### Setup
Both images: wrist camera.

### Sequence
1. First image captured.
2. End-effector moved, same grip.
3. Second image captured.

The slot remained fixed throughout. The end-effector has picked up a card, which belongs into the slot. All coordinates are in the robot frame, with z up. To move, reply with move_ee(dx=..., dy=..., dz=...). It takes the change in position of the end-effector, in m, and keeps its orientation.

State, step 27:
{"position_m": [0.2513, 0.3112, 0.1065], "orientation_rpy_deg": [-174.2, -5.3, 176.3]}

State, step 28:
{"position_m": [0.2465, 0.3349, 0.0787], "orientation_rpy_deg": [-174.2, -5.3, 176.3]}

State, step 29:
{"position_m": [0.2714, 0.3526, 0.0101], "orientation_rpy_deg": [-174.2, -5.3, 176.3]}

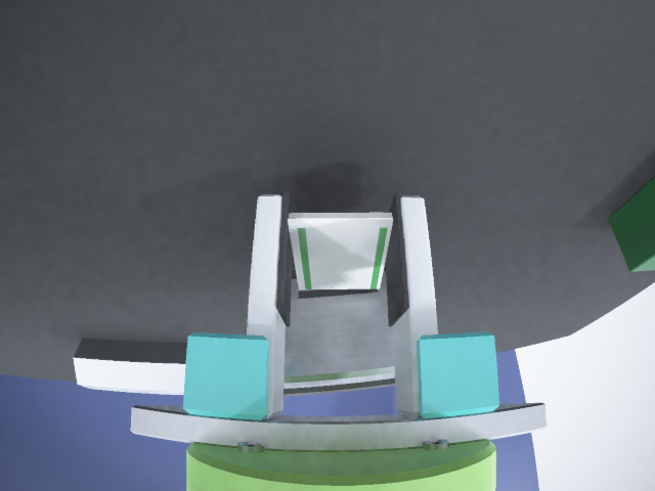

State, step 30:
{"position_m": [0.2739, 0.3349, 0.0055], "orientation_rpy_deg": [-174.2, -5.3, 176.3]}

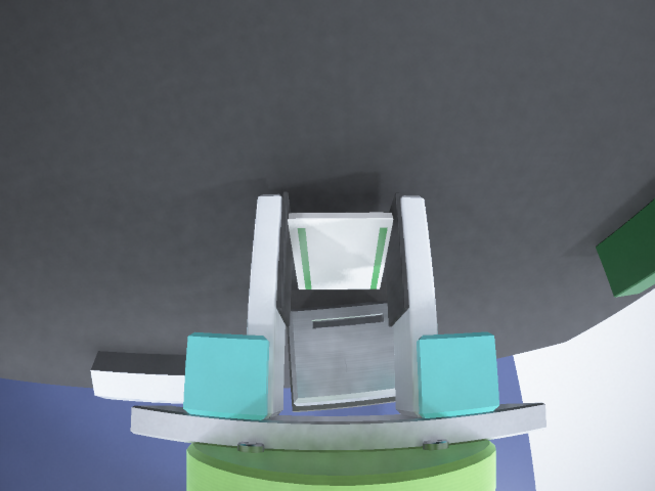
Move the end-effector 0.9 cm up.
move_ee(dx=0.0000, dy=0.0000, dz=0.0090)
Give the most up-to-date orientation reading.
[-174.2, -5.3, 176.3]
